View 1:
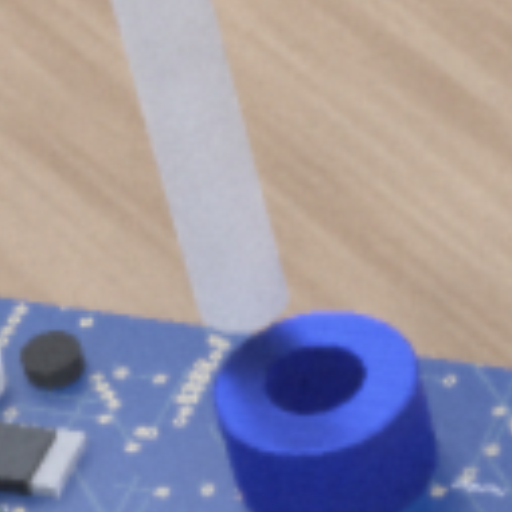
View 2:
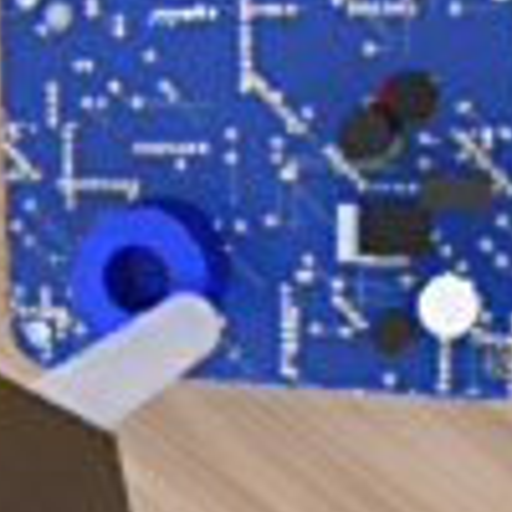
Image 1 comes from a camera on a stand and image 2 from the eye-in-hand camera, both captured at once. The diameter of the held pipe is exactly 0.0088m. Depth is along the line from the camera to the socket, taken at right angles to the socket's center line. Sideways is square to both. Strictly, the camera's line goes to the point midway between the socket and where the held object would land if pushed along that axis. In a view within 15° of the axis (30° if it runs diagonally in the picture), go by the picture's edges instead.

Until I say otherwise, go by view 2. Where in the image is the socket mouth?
[136, 279]

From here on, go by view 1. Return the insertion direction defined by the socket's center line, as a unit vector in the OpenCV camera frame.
[0.02, 0.69, 0.72]

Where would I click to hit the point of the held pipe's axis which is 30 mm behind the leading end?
[180, 68]

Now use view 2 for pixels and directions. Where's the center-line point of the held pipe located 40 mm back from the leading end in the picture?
[73, 404]

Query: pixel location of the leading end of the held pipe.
[188, 326]

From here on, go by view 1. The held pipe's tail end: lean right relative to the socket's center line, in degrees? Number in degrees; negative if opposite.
0

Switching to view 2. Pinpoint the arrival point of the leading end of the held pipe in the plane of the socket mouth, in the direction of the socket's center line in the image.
[197, 320]

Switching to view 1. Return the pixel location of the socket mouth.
[315, 379]

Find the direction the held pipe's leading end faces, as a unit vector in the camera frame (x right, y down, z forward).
[0.03, 0.69, 0.72]

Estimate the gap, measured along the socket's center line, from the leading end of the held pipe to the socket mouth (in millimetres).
4.0 mm

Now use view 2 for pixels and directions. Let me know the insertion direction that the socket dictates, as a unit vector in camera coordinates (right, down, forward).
[0.43, -0.20, 0.88]

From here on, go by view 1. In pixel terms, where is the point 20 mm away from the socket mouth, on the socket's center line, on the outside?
[276, 228]

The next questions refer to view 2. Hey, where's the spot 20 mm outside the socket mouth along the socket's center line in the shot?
[80, 308]

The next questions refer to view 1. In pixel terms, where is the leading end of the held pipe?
[243, 302]

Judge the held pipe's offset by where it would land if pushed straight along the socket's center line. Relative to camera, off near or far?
Far

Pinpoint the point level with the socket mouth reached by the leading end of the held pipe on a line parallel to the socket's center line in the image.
[251, 331]

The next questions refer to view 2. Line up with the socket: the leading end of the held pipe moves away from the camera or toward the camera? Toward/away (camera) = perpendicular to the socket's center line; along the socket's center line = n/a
away
